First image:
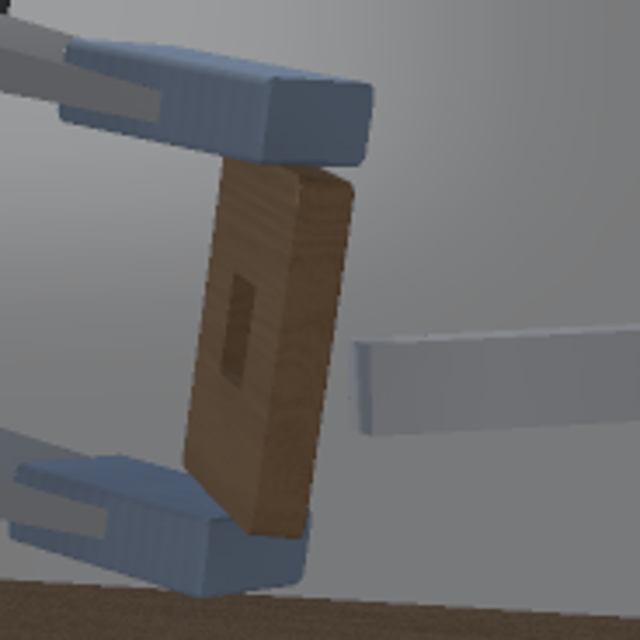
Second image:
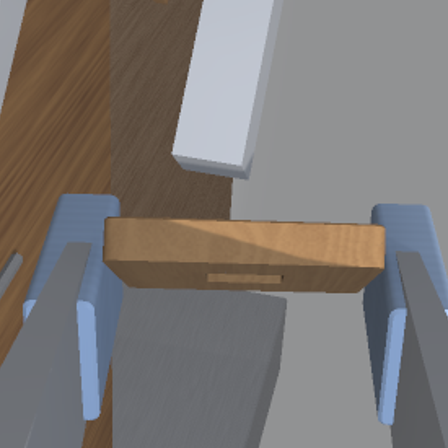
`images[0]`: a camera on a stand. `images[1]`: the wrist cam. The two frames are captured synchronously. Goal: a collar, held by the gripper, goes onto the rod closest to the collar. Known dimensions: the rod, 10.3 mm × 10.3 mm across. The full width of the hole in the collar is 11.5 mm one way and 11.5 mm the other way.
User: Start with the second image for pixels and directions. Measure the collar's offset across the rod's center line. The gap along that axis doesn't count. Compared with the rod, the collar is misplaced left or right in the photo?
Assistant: Right
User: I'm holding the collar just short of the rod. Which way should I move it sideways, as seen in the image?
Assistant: Left.
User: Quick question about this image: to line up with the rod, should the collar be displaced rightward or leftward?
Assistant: It should be displaced leftward.
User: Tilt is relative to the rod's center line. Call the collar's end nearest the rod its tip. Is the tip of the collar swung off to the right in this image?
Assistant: No.
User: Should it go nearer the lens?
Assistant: Yes
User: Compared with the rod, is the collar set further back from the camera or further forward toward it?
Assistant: Further back
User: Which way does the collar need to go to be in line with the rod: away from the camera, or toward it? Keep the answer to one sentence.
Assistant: It needs to go toward the camera.
